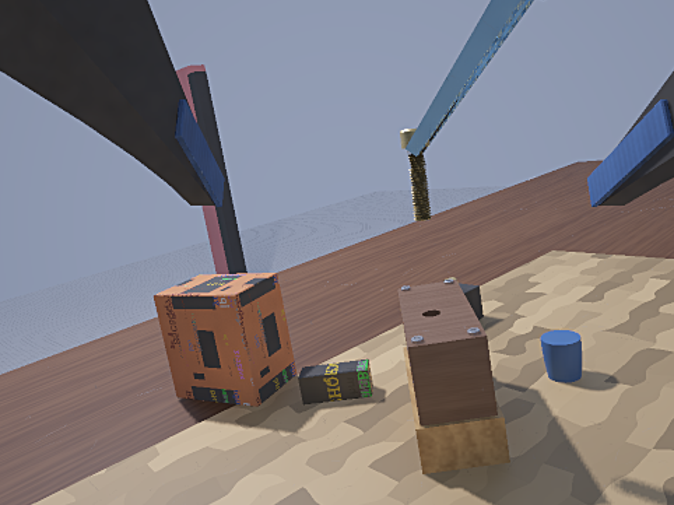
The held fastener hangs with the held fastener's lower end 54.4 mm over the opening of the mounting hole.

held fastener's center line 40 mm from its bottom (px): (415, 146)
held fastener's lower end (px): (423, 219)
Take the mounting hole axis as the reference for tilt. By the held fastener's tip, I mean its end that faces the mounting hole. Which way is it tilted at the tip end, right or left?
left
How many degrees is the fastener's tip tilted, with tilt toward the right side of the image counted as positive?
-3°
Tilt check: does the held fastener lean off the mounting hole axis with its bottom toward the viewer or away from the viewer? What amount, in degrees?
toward, 1°
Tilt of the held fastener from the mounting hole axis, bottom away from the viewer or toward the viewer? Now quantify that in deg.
toward, 1°
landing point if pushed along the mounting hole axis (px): (436, 312)
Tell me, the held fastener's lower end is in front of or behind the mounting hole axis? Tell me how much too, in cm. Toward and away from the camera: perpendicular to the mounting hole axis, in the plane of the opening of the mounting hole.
Unclear from this view: probably between 0.50 cm in front and 0.50 cm behind. A closer look or another angle would help.
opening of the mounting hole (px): (431, 313)
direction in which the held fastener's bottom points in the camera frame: [0.12, 0.98, 0.15]
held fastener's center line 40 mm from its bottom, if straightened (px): (412, 147)
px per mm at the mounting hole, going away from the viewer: 0.6
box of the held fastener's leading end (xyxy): [414, 217, 431, 221]
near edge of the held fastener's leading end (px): (423, 220)
